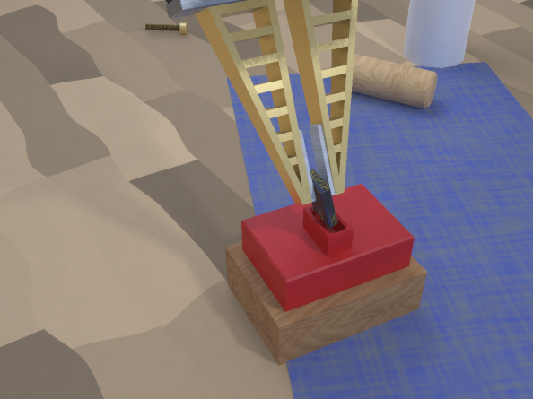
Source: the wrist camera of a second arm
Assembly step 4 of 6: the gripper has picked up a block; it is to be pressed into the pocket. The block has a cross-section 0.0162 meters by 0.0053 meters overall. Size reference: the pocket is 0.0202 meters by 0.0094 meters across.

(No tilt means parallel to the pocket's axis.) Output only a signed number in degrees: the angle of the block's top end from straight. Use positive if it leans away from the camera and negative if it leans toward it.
-11.3
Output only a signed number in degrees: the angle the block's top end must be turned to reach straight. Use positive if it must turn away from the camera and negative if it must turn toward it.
11.3
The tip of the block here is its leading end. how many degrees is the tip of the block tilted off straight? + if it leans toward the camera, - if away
-11.3°
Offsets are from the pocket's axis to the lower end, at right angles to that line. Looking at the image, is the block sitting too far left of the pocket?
Yes
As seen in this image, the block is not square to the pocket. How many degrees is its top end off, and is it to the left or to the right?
11.5 degrees, to the left
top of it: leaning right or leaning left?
left
